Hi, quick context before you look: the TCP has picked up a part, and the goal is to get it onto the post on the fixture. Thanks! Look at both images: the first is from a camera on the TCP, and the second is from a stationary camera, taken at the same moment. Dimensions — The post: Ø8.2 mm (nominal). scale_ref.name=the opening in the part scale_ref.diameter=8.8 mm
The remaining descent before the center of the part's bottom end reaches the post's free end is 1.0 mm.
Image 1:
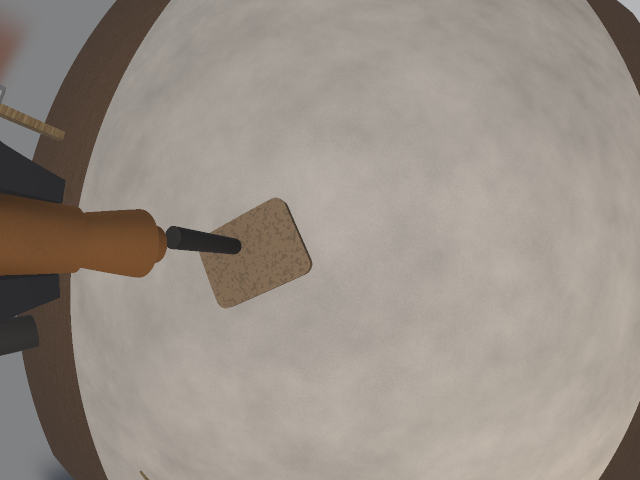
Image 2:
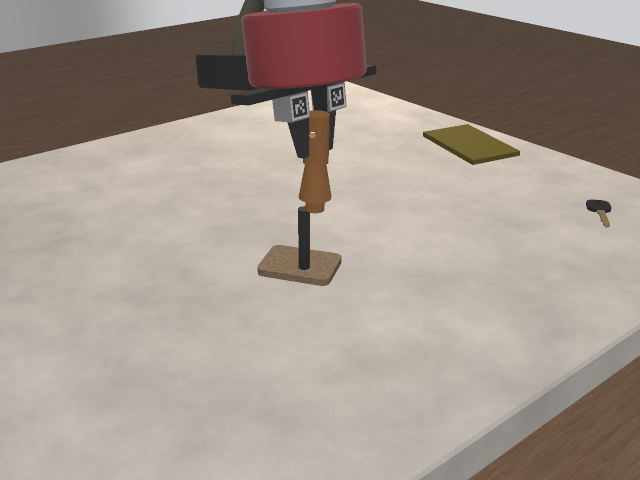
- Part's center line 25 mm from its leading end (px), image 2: (315, 175)
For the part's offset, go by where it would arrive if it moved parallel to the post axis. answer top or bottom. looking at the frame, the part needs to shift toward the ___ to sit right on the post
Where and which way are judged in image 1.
top
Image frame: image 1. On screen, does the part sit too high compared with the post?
No
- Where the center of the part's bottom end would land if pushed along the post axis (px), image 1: (156, 244)
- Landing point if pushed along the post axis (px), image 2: (314, 211)
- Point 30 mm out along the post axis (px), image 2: (303, 168)
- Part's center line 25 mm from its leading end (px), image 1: (100, 241)
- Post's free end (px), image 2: (303, 208)
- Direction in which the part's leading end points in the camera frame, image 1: [0.14, 0.05, 0.99]
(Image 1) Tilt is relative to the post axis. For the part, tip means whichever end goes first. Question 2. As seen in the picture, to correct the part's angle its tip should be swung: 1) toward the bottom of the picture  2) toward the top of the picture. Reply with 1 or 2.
1
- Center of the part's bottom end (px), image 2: (314, 209)
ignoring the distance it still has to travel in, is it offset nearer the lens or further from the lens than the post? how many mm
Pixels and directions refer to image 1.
further from the lens, 8 mm
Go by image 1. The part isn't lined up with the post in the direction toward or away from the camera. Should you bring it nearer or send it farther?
Nearer
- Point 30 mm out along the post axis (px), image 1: (102, 226)
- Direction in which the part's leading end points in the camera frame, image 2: [-0.02, 0.90, 0.43]
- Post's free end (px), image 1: (172, 237)
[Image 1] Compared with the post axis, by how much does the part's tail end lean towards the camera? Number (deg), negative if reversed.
+1
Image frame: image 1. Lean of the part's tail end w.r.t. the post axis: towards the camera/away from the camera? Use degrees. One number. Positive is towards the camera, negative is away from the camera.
+1
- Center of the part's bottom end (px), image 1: (154, 244)
